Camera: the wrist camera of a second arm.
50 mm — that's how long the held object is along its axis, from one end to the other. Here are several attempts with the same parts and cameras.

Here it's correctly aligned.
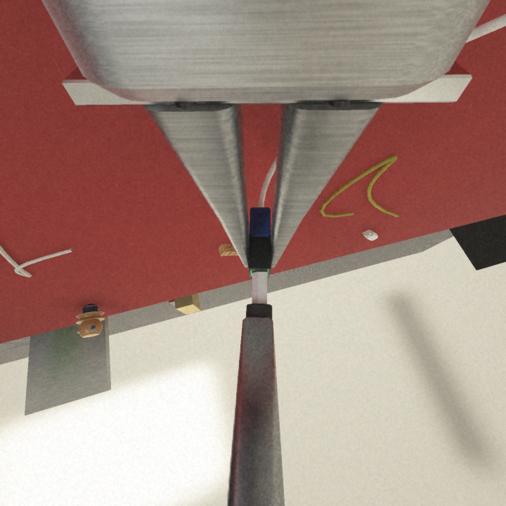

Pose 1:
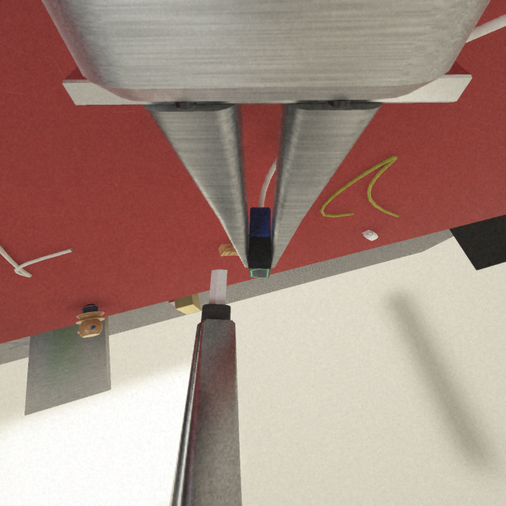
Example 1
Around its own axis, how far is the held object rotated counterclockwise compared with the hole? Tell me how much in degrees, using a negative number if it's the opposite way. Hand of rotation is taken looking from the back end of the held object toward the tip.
-9

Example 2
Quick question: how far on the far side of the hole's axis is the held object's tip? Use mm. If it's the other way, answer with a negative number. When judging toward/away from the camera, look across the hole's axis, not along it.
-9

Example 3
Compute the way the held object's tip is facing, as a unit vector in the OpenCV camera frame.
[0.02, -0.94, 0.34]

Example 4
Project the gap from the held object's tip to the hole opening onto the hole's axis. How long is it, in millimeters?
3 mm

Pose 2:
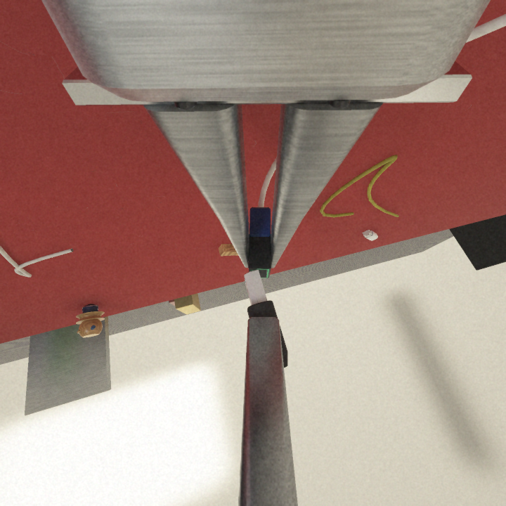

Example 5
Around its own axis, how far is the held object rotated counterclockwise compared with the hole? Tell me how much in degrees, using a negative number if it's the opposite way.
-3

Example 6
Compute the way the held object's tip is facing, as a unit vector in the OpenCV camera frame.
[-0.26, -0.90, 0.36]

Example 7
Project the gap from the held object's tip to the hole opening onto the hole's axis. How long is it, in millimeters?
2 mm

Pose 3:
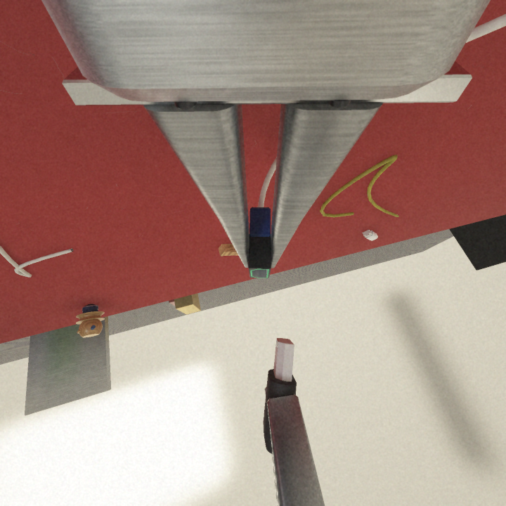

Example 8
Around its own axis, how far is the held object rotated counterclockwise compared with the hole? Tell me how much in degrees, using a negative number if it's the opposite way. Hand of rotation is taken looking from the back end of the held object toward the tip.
-1

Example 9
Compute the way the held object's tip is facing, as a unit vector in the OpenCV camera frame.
[0.12, -0.97, 0.21]

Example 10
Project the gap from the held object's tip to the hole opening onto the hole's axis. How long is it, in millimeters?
37 mm

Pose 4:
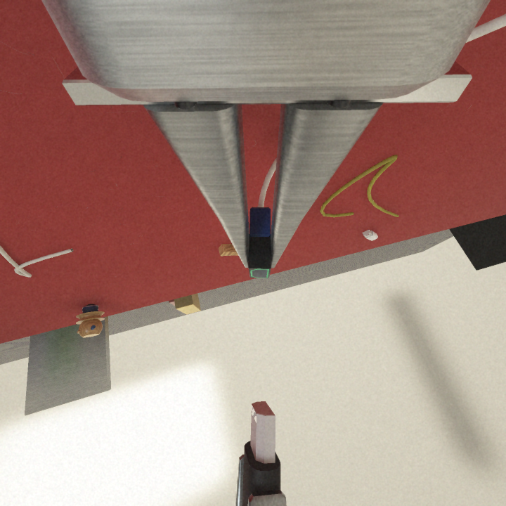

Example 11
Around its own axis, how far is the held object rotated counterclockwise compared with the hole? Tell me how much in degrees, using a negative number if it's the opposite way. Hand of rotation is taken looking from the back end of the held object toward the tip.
-12

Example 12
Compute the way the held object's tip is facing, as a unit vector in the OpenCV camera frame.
[0.03, -0.96, 0.28]

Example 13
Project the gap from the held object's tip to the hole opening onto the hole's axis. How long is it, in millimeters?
68 mm
